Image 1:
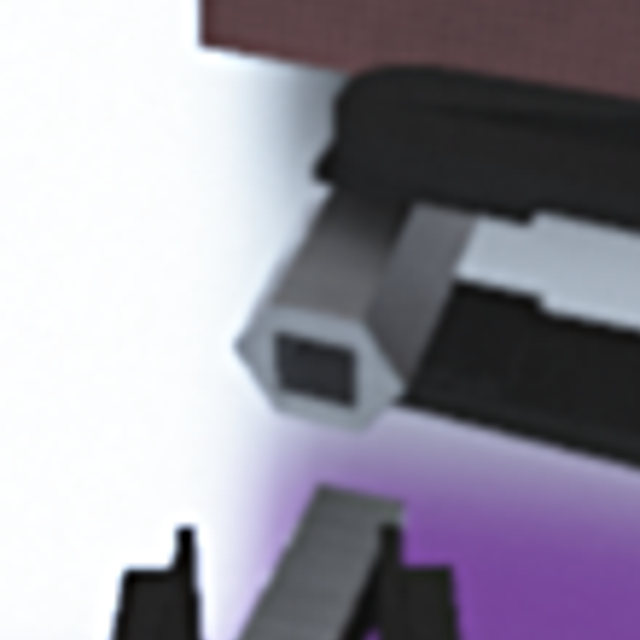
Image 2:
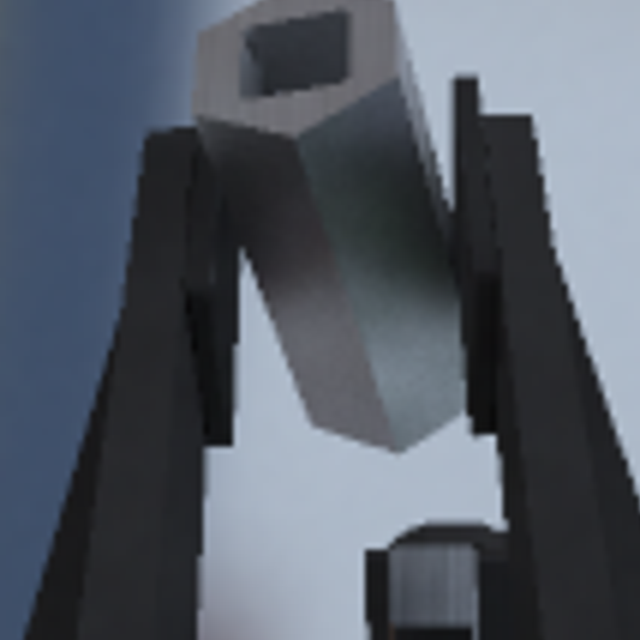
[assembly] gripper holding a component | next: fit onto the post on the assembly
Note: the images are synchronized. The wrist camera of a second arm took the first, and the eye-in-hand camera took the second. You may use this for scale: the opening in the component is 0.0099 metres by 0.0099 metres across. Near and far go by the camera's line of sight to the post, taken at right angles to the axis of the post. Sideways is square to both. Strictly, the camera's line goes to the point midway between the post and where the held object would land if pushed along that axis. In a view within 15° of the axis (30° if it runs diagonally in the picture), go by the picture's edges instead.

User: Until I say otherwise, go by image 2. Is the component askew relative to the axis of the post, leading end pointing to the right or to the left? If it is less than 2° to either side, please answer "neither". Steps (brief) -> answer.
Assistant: Leading end at (396, 373)
30 mm back along its center line: (332, 170)
If it were straight, that would be at (389, 161)
The difference has a component of 57.6 px to the left
At about 10.74 px/mm, that's 57.6 / 10.74 = 5.4 mm
Its rear end leans asin(5.4 / 30) = 10° that way, so its leading end points to the right
So: right

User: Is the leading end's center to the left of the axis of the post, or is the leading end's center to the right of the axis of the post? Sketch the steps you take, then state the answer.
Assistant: Leading end at (396, 373), post at (432, 584)
Gap along the axis ≈ 20.6 mm
Pushed straight on, it lands at (400, 494)
Its miss has a component of 29.3 px to the left
Scale that way ≈ 9.12 px/mm
Offset = 29.3 / 9.12 = 3.2 mm
So: left

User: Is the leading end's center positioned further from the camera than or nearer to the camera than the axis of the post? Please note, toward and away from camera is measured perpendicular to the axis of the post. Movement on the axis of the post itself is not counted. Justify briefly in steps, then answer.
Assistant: Image 2: leading end at (396, 373), post at (432, 584)
Image 1: leading end at (315, 370), post at (359, 526)
Let g be the gap along the axis, d the offset away from image 2's camera, and s the offset to the right in image 2
s ≈ -3.2 mm
In image 2 it looks 21.0 mm out along the axis: 0.55 g + 0.83 d + 0.01 s = 21.0
In image 1 it looks 13.8 mm out along the axis: 0.68 g - 0.21 d - 0.7 s = 13.8
Solving: g = 20.6 mm, d = 11.7 mm
So: further

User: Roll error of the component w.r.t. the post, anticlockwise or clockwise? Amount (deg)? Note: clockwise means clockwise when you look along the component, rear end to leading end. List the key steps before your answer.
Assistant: Across its leading end, its midline runs from (311, 387) to (482, 359)
Matched to the post, that would run from (311, 384) to (483, 363)
So it's rolled about 3° anticlockwise
So: anticlockwise, 3°
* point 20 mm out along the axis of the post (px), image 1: (411, 417)
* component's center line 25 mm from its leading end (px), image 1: (383, 231)
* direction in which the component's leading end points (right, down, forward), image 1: [-0.32, 0.72, -0.61]
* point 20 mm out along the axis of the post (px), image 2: (430, 467)
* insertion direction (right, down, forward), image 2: [0.03, 0.76, 0.65]
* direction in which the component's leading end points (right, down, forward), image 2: [0.21, 0.73, 0.65]
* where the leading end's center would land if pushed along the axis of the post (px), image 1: (253, 478)

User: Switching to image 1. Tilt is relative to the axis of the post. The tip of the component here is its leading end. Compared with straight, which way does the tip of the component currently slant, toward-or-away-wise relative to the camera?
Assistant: Away from the camera

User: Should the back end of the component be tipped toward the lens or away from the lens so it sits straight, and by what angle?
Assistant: Away from the lens, 10°
